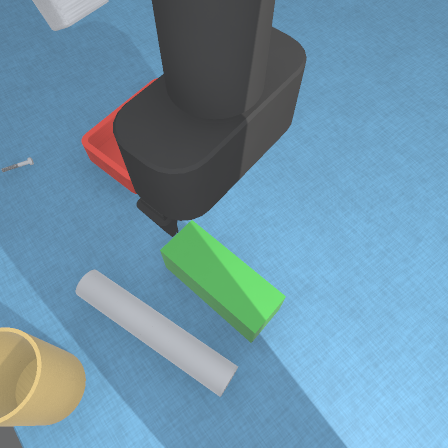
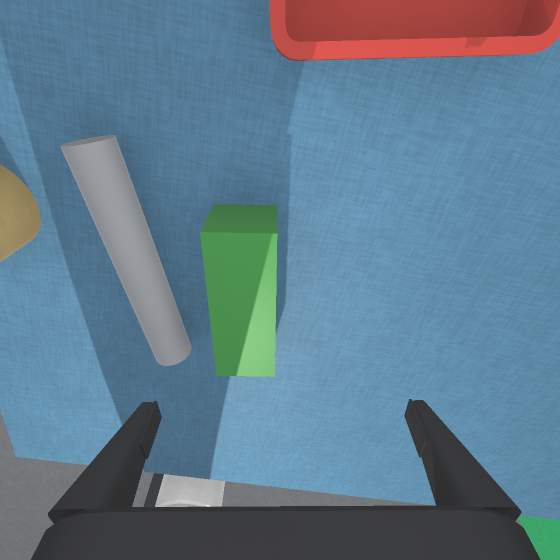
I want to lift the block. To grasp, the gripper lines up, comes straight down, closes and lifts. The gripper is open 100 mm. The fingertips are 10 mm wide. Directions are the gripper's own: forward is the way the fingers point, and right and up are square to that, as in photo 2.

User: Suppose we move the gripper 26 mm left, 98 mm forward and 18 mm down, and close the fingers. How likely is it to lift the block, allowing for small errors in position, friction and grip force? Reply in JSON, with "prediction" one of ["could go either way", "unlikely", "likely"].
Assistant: {"prediction": "could go either way"}

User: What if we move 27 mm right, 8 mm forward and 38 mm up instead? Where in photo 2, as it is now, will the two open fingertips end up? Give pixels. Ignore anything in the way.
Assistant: (219, 322) and (492, 320)

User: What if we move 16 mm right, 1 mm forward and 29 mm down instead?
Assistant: (209, 448) and (429, 446)

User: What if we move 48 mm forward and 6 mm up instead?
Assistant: (185, 322) and (379, 320)

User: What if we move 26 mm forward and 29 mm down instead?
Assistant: (185, 401) and (379, 400)

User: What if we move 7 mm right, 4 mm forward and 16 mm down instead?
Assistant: (184, 425) and (412, 423)

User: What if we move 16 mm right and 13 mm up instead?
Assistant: (194, 386) and (454, 384)

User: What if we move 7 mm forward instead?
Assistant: (164, 395) and (401, 393)

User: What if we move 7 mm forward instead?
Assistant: (164, 395) and (400, 393)
